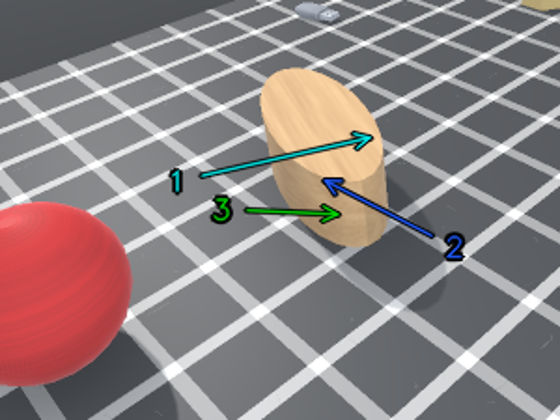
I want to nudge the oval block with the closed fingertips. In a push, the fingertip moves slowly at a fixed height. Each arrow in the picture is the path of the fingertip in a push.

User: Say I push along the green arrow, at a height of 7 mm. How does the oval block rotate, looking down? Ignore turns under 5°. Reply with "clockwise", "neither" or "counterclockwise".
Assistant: counterclockwise
